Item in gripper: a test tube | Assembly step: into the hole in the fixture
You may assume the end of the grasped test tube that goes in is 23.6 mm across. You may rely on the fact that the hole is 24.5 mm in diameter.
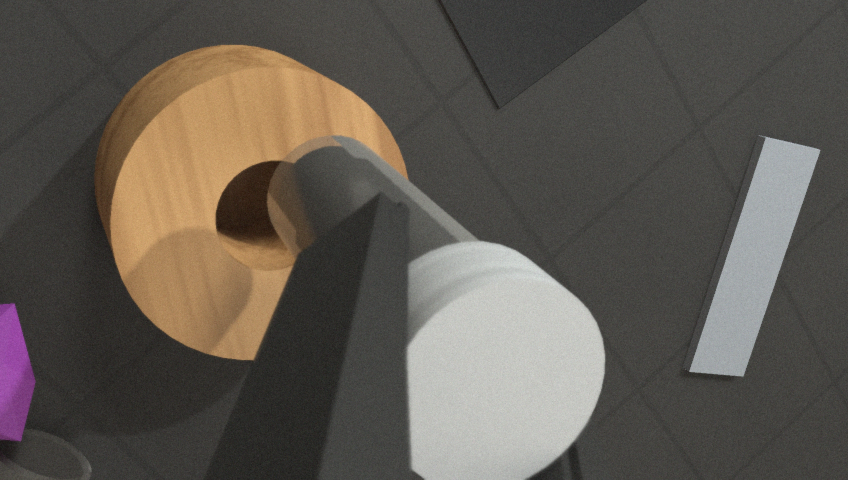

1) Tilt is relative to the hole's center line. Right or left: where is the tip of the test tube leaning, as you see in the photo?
right
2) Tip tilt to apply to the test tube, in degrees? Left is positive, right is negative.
+2°
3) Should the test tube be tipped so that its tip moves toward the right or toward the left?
Its tip should move toward the left.
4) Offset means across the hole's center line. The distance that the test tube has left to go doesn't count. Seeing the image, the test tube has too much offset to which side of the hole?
The right
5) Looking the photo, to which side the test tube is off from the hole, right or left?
Right
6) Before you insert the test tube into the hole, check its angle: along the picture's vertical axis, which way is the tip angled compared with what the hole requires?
Up
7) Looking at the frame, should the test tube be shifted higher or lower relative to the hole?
Lower
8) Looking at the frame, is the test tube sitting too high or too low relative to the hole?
Too high
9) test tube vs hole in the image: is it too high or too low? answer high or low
high
